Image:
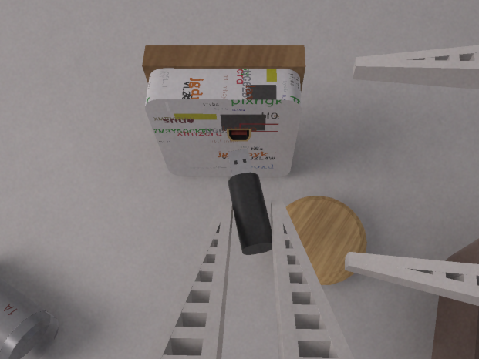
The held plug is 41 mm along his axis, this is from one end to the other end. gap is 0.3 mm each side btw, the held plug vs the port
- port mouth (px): (239, 135)
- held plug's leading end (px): (237, 154)
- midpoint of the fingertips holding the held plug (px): (251, 207)
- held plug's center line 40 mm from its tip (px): (257, 246)
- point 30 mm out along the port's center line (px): (237, 198)
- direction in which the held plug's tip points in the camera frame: [-0.19, -0.88, 0.44]
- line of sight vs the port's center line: 56°
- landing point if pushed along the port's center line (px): (238, 129)
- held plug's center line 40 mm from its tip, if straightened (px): (235, 249)
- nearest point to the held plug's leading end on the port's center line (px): (238, 159)
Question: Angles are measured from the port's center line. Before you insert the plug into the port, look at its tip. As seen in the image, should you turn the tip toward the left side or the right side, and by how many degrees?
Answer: The right side, 12 degrees
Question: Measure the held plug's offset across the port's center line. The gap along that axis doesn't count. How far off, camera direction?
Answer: 4.2 mm too close to the camera.
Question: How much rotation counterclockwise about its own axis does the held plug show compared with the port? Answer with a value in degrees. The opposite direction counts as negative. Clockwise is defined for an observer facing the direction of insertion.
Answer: 0
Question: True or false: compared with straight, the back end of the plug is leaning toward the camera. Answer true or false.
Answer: true
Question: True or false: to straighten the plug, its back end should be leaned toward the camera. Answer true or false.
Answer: false
